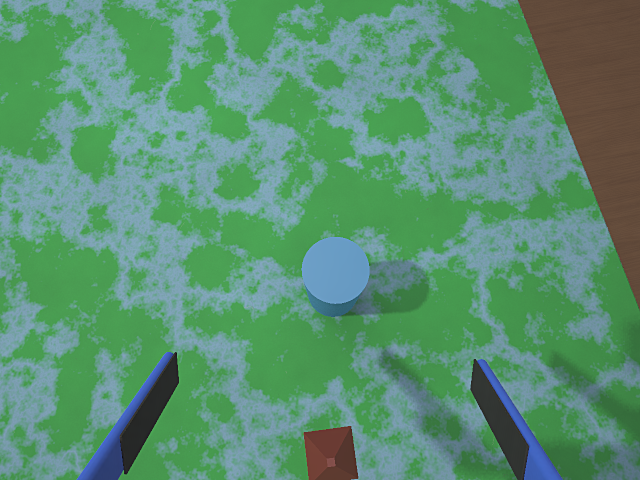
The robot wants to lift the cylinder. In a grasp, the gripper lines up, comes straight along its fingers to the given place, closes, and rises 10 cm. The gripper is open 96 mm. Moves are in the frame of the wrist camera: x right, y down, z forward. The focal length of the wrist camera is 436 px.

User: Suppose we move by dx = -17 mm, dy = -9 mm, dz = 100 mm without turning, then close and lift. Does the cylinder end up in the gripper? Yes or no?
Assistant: No
